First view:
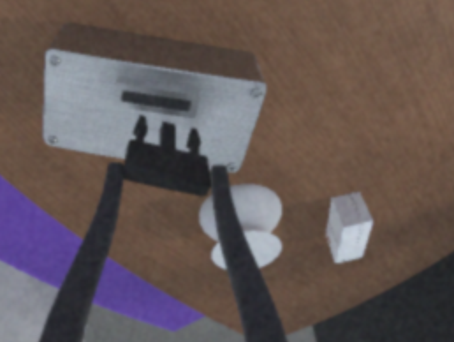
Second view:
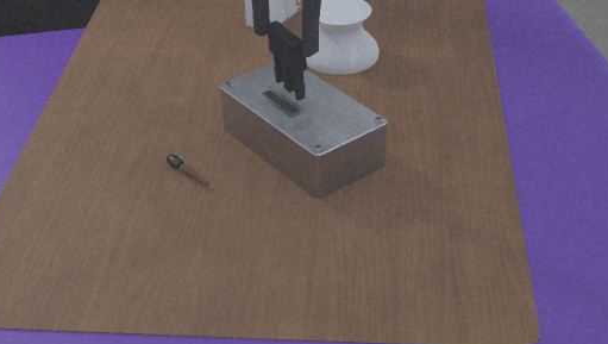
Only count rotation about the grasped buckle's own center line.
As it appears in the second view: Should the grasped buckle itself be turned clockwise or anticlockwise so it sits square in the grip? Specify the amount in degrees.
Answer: anticlockwise, 15°
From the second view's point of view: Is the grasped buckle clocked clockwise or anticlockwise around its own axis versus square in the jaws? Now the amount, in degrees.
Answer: clockwise, 15°
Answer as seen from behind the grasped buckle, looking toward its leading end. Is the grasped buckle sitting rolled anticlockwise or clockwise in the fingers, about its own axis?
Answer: clockwise
